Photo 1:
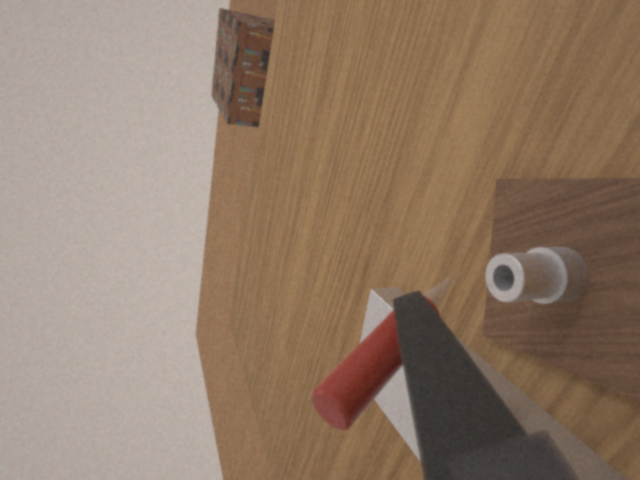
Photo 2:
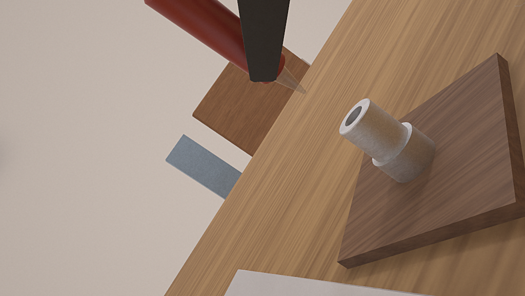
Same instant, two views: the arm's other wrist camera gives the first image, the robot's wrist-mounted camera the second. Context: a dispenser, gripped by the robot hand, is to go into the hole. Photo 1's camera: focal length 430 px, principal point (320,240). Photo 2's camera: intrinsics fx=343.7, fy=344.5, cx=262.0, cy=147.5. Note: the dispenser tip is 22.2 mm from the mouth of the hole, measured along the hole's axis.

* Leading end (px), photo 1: (449,279)
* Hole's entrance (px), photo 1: (503,277)
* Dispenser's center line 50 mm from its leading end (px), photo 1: (373,363)
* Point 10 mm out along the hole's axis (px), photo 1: (483,279)
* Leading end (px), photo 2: (304,92)
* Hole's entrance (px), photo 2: (353,116)
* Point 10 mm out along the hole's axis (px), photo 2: (334,102)
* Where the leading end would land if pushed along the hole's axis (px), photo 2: (346,122)
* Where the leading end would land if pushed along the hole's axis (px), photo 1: (493,277)
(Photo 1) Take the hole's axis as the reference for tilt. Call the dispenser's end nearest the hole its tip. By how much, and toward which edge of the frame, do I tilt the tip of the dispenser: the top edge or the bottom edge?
28° toward the bottom edge
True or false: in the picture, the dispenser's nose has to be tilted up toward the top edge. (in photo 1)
False
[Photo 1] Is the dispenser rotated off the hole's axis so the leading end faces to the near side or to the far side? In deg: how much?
Far side, 15°
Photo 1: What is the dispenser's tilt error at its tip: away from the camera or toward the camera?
The tip is off by 15° away from the camera.
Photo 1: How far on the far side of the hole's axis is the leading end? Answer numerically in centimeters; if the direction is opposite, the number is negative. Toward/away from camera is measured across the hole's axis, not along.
0.5
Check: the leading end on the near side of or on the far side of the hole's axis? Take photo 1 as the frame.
Far side
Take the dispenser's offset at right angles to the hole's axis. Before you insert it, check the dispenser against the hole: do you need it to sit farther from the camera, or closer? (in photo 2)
Closer
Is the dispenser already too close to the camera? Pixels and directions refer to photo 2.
No
